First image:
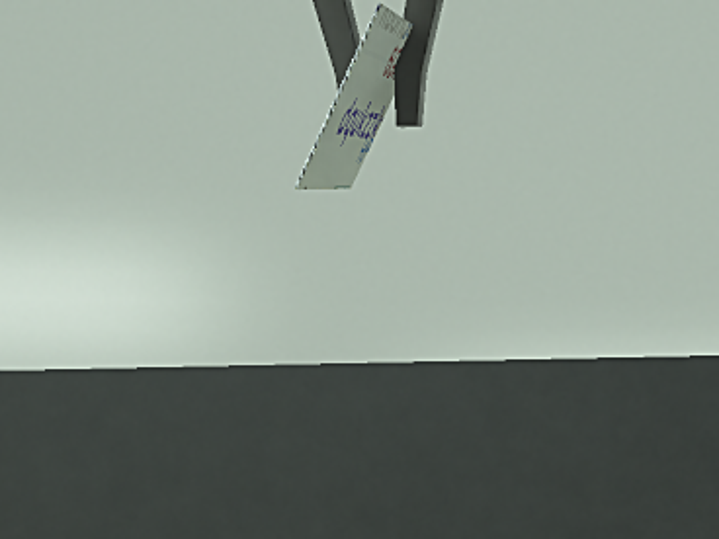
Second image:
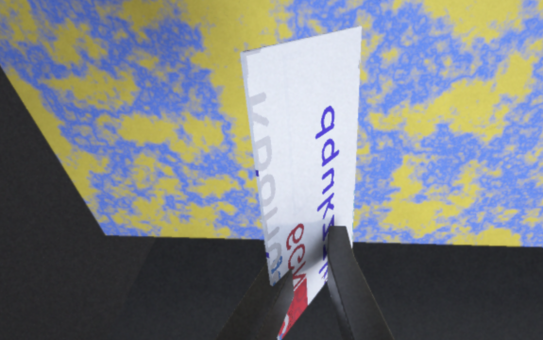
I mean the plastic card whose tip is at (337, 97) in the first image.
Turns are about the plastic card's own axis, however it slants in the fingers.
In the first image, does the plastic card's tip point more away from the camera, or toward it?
Toward
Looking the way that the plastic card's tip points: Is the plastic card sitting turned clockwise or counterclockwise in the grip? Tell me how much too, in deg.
Counterclockwise, 28°
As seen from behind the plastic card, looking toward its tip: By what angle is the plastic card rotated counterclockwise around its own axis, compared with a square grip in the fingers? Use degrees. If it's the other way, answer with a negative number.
28
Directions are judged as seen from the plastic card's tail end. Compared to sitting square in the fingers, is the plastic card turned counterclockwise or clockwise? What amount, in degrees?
Counterclockwise, 28°
